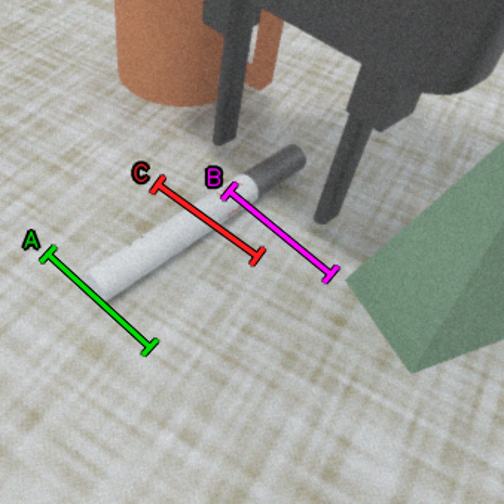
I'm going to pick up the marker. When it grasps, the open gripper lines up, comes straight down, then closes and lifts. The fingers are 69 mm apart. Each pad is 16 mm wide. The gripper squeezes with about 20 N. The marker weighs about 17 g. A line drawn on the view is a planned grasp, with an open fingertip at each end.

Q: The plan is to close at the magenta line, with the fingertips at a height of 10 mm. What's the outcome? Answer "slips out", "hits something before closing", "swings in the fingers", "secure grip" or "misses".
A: hits something before closing
